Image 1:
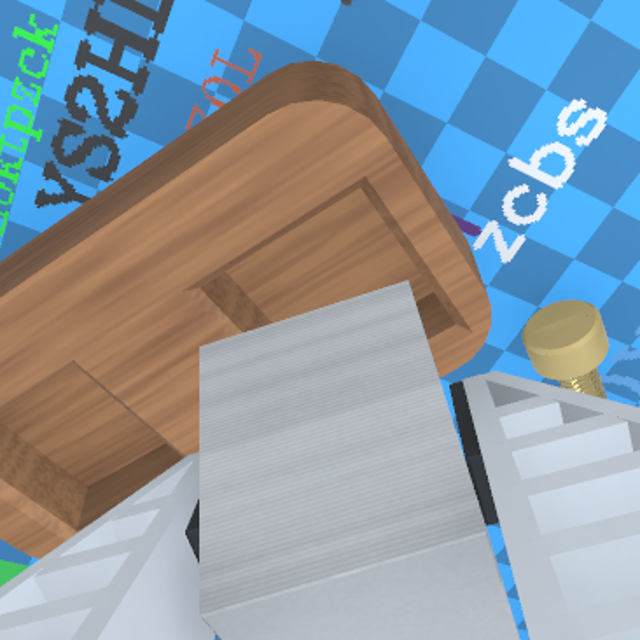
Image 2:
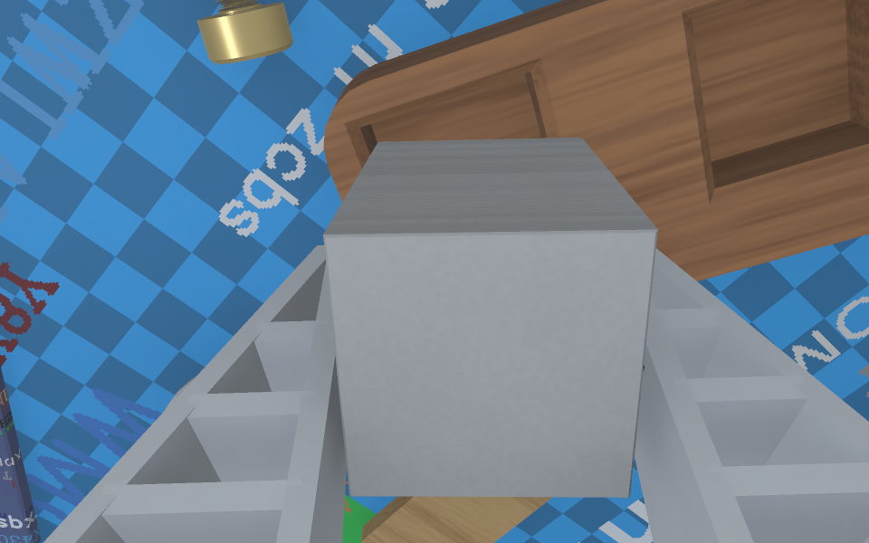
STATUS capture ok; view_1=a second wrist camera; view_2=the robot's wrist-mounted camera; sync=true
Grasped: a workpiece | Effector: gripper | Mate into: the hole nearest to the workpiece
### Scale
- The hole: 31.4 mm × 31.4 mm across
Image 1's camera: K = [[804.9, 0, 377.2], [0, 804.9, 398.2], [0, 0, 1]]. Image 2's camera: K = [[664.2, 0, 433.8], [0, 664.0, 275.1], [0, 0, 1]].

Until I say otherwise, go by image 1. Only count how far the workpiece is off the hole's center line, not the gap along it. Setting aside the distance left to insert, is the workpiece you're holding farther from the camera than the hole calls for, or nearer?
Nearer
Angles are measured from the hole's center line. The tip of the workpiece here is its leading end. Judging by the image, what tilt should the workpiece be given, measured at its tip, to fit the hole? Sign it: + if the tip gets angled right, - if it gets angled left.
4°
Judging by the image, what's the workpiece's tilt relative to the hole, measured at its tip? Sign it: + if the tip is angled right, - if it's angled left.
-4°
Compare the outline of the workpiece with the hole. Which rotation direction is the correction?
Counterclockwise
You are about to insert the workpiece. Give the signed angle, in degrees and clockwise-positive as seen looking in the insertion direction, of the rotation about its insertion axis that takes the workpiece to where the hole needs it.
-16°
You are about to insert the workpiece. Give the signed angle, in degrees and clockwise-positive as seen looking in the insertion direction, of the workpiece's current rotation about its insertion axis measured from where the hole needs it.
+16°
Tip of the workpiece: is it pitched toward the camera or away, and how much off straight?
Toward, 4°
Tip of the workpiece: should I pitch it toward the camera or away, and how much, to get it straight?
Away, 4°
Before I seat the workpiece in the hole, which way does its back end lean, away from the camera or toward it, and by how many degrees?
Away from the camera, by 4 degrees.
